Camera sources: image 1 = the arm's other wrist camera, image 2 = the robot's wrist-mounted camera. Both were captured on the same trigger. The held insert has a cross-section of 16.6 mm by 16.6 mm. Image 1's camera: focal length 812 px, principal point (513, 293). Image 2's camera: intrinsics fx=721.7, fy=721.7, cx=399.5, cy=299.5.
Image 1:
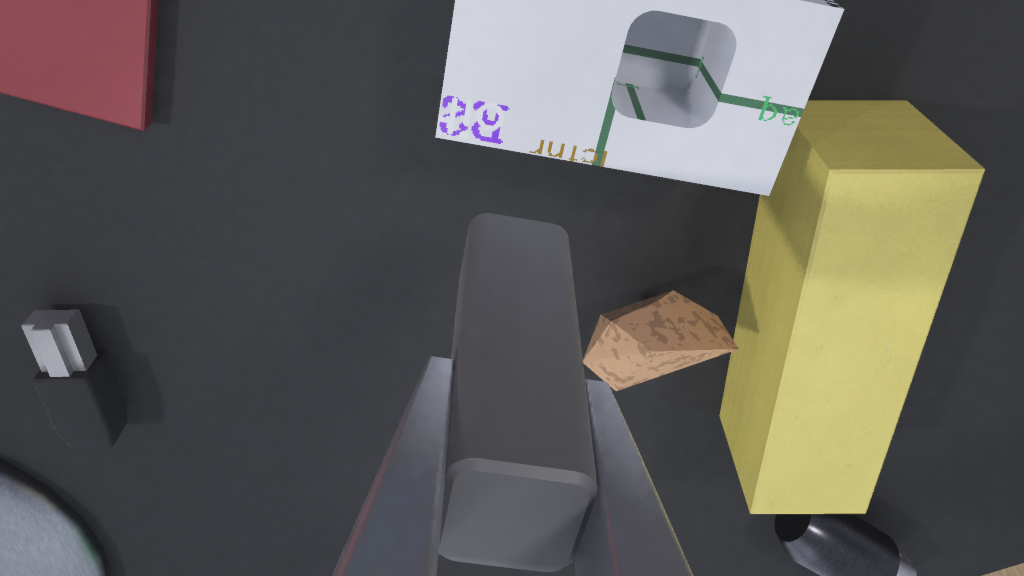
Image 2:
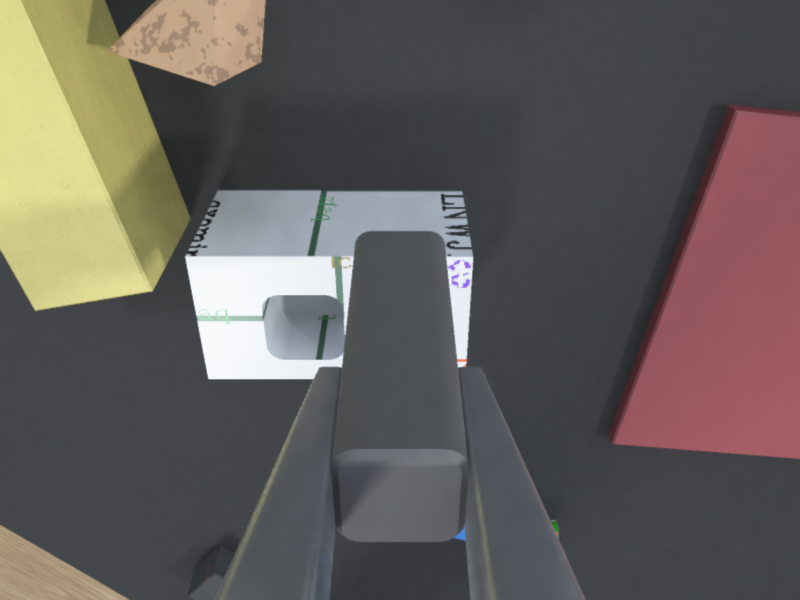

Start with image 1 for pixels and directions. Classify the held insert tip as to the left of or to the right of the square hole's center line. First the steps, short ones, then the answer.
Tip at (512, 258), square hole at (672, 71)
Gap along the axis ≈ 21.4 mm
Pushed straight in, it lands at (512, 200)
Its miss has a component of 181.7 px to the left
Scale that way ≈ 5.55 px/mm
Offset = 181.7 / 5.55 = 32.7 mm
Final answer: left
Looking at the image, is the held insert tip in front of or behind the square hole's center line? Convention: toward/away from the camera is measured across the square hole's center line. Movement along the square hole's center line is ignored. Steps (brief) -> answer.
Image 1: tip at (512, 258), square hole at (672, 71)
Image 2: tip at (400, 267), square hole at (304, 328)
Let g be the gap along the axis, d the offset away from image 1's camera, and s the offset to the right in image 1
s ≈ -32.7 mm
In image 1 it looks 14.2 mm out along the axis: 0.36 g + 0.89 d + 0.29 s = 14.2
In image 2 it looks -14.5 mm out along the axis: 0.59 g - 0.64 d + 0.48 s = -14.5
Solving: g = 21.5 mm, d = 17.9 mm
Final answer: behind
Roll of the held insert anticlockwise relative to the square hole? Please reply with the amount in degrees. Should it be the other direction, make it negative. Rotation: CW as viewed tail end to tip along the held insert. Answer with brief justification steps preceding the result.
Across its tip, its midline runs from (469, 251) to (555, 265)
Matched to the square hole, that would run from (469, 251) to (555, 265)
So it's rolled about 0°
Final answer: 0
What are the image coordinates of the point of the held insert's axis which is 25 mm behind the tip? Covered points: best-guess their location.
(512, 349)
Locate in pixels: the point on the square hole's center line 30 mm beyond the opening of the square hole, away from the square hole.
(707, 140)
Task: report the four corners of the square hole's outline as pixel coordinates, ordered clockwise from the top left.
(634, 5), (743, 27), (708, 132), (606, 113)
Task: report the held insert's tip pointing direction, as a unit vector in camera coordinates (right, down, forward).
[0.00, -0.55, 0.83]
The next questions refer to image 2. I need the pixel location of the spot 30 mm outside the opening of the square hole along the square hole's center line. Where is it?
(287, 415)
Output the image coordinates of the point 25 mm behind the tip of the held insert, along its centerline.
(400, 348)
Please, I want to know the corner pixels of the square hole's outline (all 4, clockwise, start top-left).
(259, 294), (342, 294), (346, 360), (268, 360)
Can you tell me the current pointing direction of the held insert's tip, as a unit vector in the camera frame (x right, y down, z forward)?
[0.00, -0.55, 0.83]
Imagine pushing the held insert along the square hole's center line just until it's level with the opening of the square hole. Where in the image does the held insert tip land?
(400, 216)
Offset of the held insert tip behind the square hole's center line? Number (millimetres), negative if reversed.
-32.3
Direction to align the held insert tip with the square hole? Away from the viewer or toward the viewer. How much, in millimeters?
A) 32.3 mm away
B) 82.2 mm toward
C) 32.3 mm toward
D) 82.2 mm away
A
